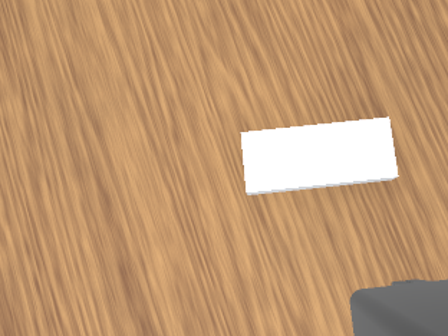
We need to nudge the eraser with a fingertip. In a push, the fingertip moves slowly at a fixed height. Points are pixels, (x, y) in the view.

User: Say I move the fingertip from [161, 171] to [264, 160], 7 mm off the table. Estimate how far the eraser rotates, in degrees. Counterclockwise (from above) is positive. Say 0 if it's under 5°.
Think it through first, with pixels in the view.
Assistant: In the view, it goes mostly right.
The center of mass is at [317, 156].
The push's line passes through the center of mass.
Pushing right, through the center of mass, slides it with almost no turn.
Answer: 0
